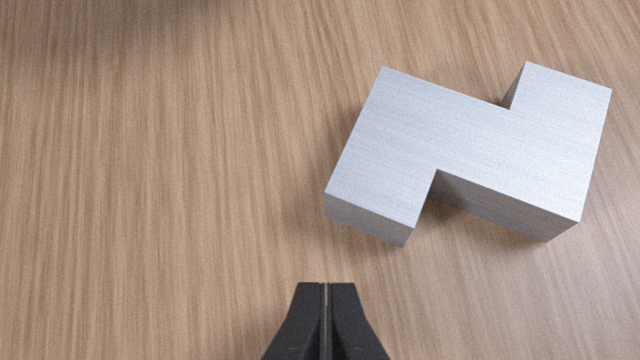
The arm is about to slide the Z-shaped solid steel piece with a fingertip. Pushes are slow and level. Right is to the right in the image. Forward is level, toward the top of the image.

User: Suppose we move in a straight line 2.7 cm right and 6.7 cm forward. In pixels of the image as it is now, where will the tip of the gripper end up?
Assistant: [404, 114]

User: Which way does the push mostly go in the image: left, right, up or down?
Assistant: up

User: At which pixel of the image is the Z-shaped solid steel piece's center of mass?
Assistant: [464, 154]

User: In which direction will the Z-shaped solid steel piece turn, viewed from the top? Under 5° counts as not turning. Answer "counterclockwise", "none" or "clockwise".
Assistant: clockwise
